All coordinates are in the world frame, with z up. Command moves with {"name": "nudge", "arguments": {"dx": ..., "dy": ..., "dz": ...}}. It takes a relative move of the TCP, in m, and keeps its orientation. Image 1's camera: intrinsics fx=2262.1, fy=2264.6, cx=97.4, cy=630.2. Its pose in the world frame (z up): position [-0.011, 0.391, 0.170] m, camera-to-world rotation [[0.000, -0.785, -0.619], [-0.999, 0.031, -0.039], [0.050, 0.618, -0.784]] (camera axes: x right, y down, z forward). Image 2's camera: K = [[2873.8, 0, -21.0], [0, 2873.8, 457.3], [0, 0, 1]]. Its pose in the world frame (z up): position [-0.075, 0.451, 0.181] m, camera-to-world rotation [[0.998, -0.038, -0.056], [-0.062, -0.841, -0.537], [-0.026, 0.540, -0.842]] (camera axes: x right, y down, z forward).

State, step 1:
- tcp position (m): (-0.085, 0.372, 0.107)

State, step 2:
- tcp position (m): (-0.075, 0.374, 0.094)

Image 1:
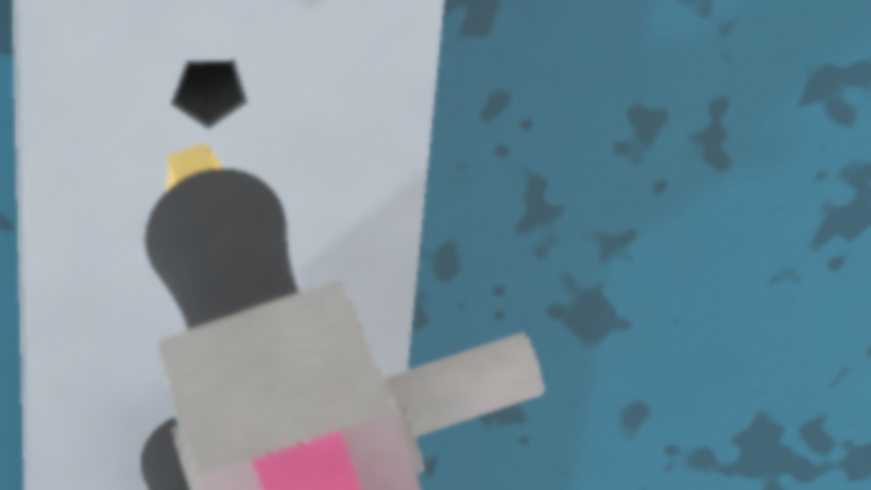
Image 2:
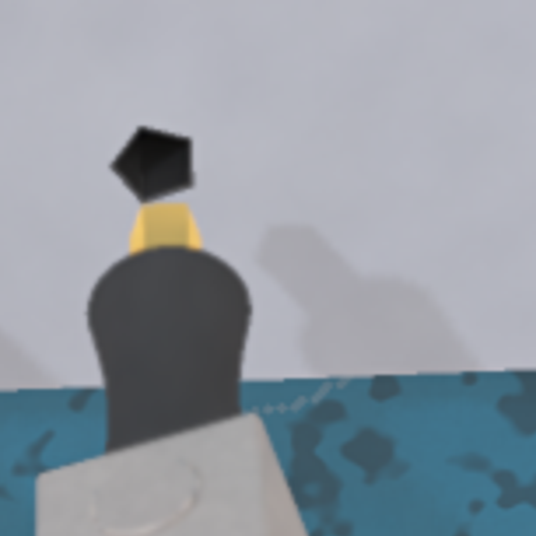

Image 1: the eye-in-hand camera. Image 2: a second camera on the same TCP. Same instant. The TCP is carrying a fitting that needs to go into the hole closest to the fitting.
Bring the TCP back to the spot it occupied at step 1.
{"name": "nudge", "arguments": {"dx": -0.010, "dy": -0.002, "dz": 0.013}}

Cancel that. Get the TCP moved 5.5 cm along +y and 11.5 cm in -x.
{"name": "nudge", "arguments": {"dx": -0.115, "dy": 0.055, "dz": 0.000}}
